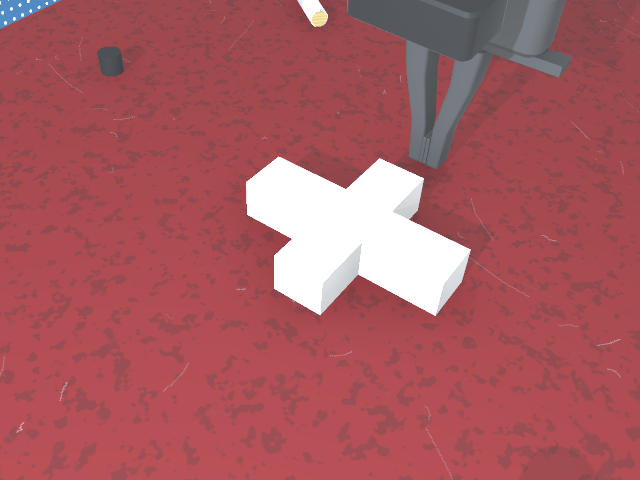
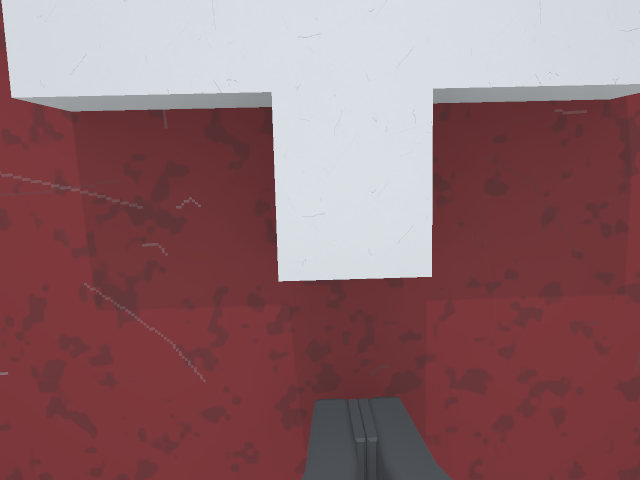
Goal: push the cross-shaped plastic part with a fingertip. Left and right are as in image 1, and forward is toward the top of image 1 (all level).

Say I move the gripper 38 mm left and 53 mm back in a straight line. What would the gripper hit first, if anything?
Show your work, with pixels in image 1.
Path of the gripper's tip: (427, 157) to (370, 214)
Height above the table: 7 mm to 7 mm
After 31 mm, a finger hits the cross-shaped plastic part at (384, 160).
Answer: The cross-shaped plastic part
